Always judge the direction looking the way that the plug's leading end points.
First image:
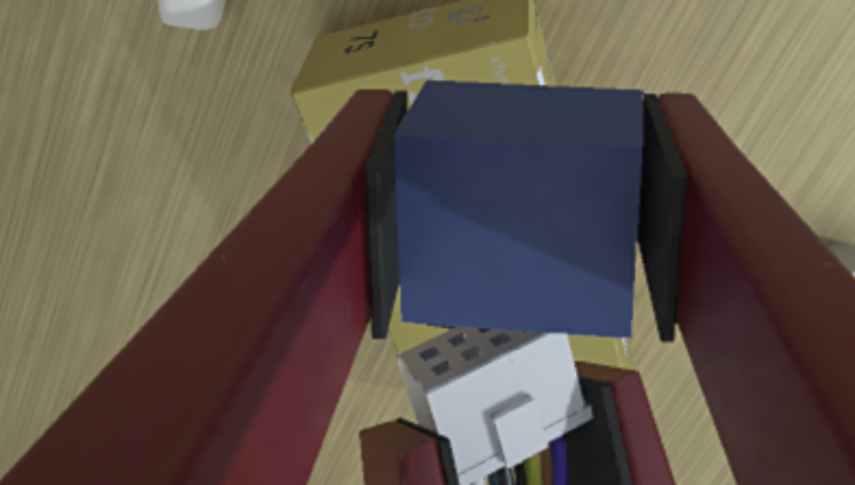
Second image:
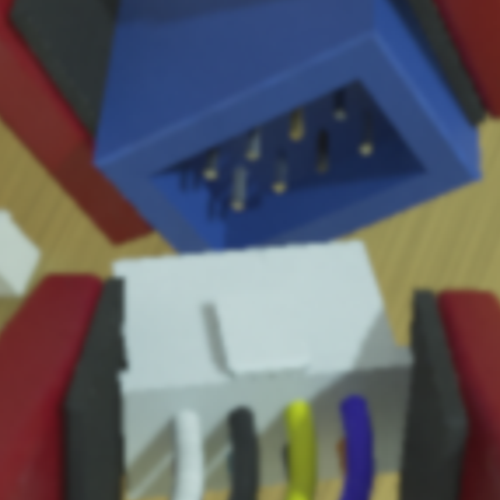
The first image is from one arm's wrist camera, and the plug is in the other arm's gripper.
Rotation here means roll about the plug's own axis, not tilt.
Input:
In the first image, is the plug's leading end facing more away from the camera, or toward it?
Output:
toward
